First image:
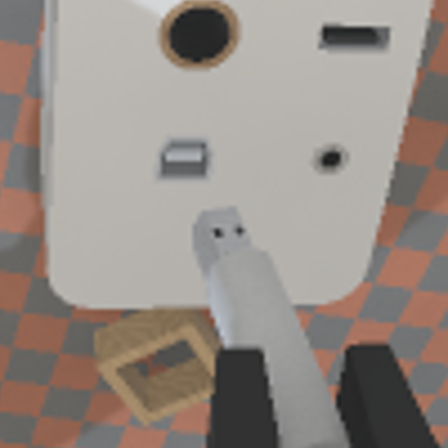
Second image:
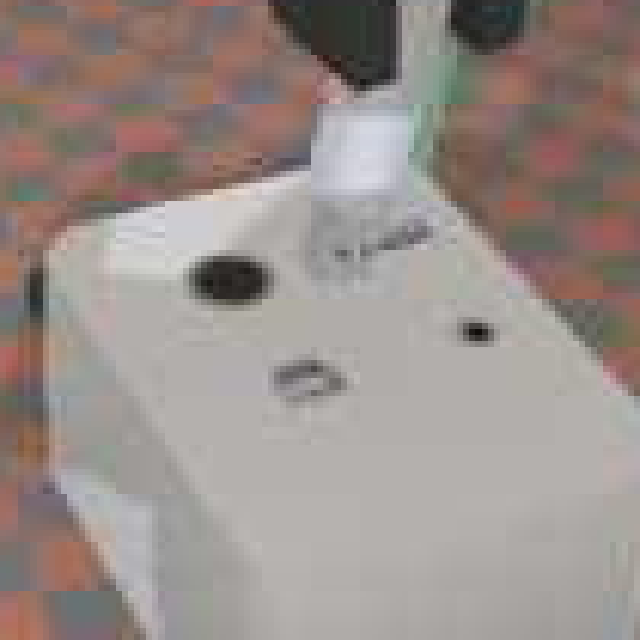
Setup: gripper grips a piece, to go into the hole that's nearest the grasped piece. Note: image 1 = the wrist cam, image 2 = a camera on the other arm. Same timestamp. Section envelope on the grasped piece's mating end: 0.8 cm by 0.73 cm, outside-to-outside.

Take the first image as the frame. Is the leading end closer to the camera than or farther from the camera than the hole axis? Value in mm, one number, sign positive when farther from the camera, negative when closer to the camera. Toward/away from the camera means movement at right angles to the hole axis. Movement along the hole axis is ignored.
0.9

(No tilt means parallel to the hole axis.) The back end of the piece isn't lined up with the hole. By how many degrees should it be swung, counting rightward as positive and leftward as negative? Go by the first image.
-6°

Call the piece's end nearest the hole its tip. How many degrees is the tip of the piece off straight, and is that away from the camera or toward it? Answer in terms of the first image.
7°, toward the camera

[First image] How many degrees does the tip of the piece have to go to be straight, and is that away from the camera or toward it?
7°, away from the camera

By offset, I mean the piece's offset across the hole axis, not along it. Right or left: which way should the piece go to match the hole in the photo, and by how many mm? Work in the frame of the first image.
Left, 2.4 mm

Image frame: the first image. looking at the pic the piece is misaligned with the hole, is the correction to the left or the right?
to the left

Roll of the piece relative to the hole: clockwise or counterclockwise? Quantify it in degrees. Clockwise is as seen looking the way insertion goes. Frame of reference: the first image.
Unclear from this view: somewhere between 19° clockwise and 10° counterclockwise. A closer look or another angle would help.
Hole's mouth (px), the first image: (185, 158)
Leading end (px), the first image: (216, 224)
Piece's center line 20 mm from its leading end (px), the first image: (253, 314)
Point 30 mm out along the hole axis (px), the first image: (212, 271)
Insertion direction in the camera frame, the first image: [-0.04, -0.62, 0.78]
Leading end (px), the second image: (331, 267)
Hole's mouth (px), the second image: (307, 380)
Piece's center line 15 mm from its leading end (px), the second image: (354, 177)
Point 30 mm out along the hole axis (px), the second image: (317, 200)
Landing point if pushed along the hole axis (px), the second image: (324, 375)
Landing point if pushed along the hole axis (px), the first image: (199, 159)
